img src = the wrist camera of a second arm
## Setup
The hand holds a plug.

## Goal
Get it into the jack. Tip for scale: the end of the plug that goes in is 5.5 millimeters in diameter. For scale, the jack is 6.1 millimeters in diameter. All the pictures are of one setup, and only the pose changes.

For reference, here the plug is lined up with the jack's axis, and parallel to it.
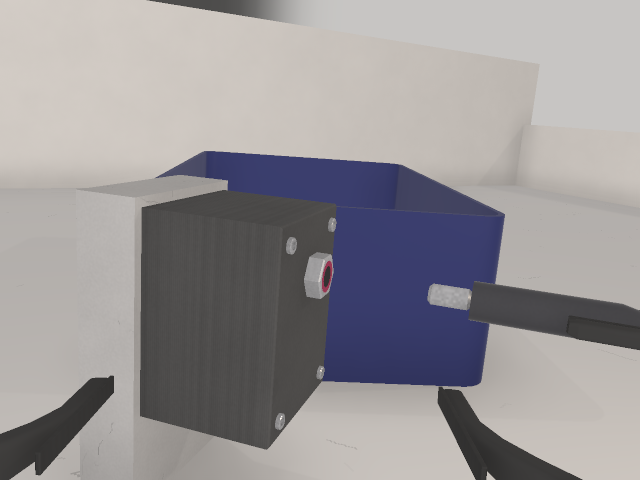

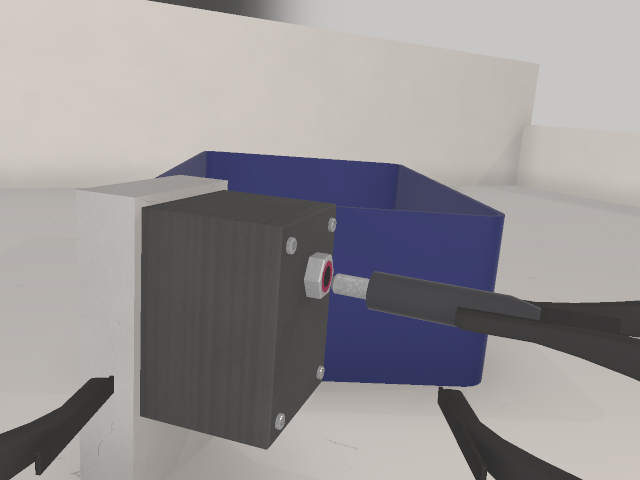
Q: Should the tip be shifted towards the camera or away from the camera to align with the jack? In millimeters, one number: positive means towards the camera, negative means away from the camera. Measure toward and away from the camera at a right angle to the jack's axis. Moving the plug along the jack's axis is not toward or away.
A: -3
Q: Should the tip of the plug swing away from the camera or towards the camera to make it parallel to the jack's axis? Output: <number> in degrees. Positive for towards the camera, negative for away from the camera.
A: 4
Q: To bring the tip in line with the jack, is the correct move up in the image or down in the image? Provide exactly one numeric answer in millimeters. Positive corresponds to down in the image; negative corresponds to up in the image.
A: -1
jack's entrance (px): (327, 276)
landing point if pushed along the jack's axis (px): (323, 280)
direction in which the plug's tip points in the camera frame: [-0.92, -0.15, 0.37]

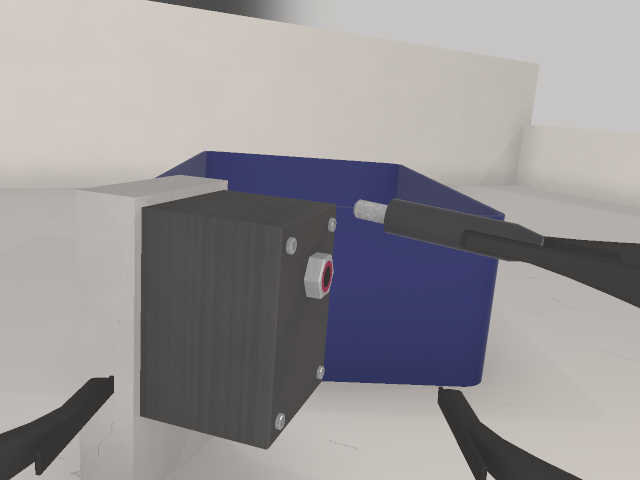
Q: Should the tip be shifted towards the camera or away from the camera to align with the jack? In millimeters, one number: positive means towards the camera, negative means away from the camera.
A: 12
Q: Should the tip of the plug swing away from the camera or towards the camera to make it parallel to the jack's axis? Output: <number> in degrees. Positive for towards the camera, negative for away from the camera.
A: 8
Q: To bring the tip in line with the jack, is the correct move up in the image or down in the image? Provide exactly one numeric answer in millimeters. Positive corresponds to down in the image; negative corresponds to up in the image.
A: 21
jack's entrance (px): (327, 276)
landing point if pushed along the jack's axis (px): (348, 207)
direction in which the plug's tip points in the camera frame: [-0.88, -0.22, 0.43]

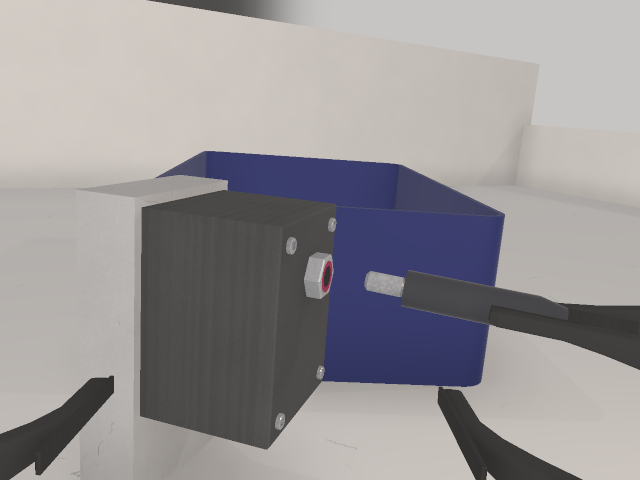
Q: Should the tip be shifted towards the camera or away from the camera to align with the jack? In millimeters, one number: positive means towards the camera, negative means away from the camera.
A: 4
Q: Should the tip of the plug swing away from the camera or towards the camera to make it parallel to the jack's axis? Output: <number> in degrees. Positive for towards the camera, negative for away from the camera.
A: -4
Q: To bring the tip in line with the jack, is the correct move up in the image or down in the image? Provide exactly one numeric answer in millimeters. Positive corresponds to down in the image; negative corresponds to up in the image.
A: 1
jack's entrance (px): (327, 276)
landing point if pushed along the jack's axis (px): (331, 274)
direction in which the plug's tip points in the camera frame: [-0.95, -0.18, 0.24]

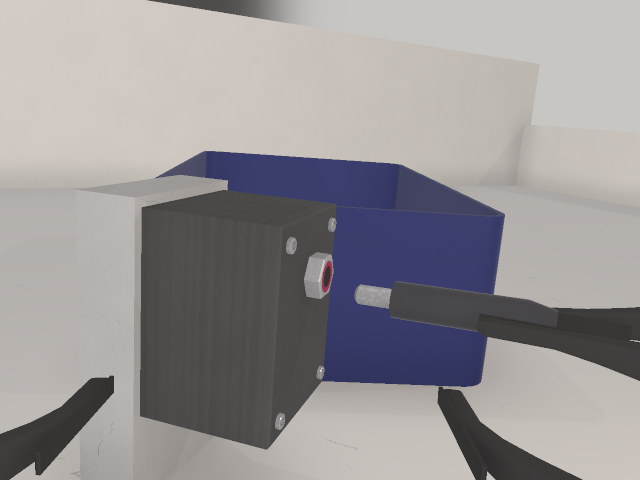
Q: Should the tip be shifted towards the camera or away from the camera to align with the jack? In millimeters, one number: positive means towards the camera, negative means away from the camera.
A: 6
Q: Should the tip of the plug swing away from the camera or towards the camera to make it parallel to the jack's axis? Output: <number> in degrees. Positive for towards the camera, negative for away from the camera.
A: 5
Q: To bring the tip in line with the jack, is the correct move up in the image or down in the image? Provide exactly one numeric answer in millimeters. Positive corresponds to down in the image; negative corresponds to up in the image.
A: -3
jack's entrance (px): (327, 276)
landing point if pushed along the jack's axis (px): (330, 289)
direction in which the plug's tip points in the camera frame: [-0.92, -0.11, 0.38]

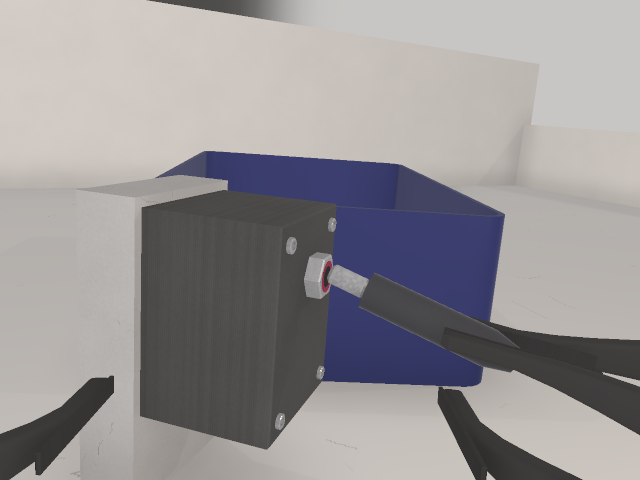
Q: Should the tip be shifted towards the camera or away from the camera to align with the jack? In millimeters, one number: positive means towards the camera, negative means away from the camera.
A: -3
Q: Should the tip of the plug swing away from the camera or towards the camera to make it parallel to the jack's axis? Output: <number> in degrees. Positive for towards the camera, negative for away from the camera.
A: -6
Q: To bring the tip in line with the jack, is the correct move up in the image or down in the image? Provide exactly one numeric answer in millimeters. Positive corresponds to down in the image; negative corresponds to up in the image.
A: 1
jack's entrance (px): (327, 276)
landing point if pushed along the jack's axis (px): (324, 271)
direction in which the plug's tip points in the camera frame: [-0.89, -0.41, 0.21]
